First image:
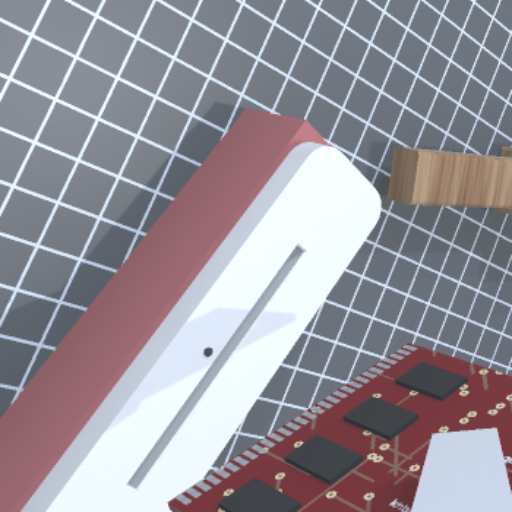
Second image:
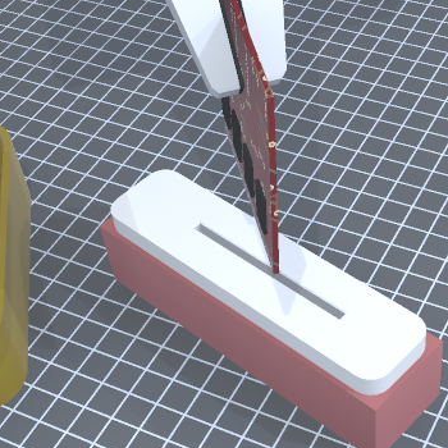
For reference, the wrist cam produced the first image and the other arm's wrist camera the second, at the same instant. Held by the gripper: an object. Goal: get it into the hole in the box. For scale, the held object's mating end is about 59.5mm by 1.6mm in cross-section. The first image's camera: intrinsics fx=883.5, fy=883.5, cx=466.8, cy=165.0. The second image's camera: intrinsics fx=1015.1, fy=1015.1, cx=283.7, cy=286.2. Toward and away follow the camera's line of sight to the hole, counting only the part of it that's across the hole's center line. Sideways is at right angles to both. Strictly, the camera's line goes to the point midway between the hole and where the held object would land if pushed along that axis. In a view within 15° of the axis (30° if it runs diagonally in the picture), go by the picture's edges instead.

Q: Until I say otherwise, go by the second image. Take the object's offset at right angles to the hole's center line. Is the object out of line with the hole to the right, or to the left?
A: left
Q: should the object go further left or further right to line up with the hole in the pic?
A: further right
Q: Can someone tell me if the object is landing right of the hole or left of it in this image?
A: It's landing left of it.
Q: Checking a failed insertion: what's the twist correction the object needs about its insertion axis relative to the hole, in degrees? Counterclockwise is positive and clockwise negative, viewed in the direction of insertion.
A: 33°
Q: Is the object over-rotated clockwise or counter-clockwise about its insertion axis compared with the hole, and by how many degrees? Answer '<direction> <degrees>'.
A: clockwise 33
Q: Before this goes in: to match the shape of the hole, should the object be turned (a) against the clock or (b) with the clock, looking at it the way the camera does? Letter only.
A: a
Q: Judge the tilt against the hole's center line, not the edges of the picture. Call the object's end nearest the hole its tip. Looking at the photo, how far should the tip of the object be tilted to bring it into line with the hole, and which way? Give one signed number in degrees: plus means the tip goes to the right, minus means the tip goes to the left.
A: 3°
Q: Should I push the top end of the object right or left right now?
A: Left
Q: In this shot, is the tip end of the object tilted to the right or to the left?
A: It's tilted to the left.
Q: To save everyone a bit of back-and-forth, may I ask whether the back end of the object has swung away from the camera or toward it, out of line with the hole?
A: Toward
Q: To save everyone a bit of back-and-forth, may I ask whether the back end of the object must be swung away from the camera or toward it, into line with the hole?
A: Away
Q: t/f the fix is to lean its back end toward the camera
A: false
